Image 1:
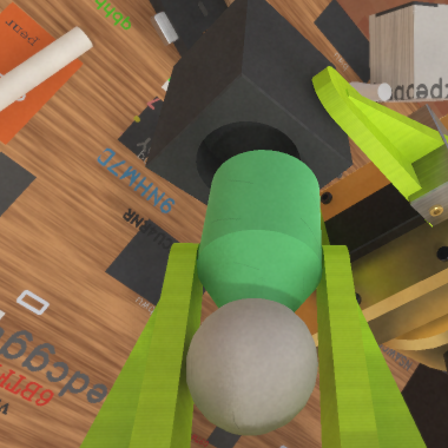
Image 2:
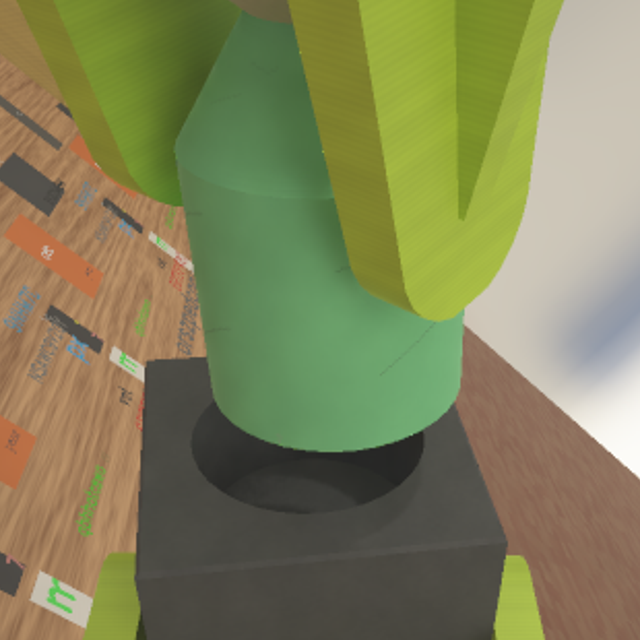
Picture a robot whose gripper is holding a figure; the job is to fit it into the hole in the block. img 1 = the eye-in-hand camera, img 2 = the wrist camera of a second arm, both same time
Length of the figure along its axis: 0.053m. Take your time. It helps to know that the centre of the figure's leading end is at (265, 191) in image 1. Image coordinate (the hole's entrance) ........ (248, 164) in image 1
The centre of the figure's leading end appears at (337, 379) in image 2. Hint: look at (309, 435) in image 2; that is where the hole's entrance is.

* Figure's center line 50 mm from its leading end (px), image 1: (249, 411)
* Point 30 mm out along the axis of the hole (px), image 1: (243, 262)
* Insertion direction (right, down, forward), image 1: [-0.06, -0.68, 0.73]
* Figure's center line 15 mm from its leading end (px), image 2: (330, 233)
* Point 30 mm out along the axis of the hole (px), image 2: (301, 152)
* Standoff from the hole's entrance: 0.9 cm
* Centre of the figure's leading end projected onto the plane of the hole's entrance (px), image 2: (337, 451)
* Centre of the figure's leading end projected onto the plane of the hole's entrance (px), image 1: (266, 165)

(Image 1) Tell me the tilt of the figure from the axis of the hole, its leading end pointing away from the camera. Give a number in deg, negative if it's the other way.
-1

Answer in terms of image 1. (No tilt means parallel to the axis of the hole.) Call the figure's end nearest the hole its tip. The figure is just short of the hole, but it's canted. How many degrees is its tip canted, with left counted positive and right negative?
-2°

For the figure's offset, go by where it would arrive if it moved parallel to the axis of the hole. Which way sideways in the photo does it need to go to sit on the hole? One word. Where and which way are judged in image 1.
left

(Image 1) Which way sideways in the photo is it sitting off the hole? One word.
right
